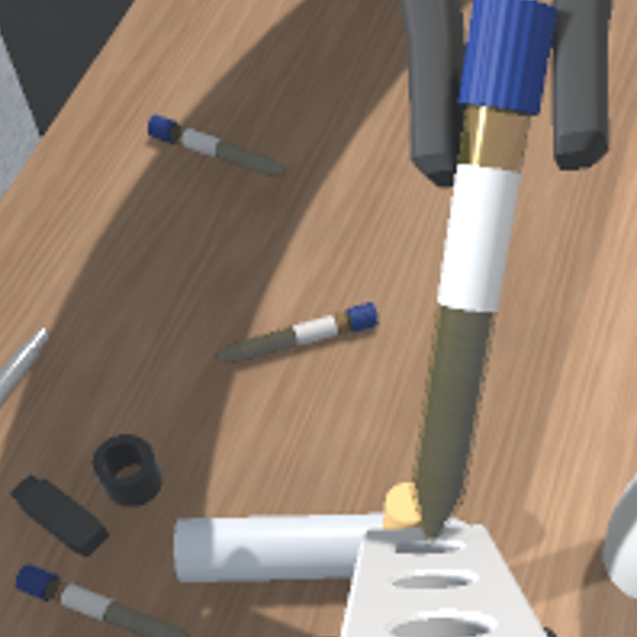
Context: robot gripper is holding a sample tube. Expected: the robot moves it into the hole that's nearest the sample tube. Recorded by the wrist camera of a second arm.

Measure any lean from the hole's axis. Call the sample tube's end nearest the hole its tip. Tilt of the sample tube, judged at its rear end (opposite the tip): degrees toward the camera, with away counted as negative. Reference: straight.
12°
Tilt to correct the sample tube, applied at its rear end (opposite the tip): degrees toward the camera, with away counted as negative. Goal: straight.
-12°
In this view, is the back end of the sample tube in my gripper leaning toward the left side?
No
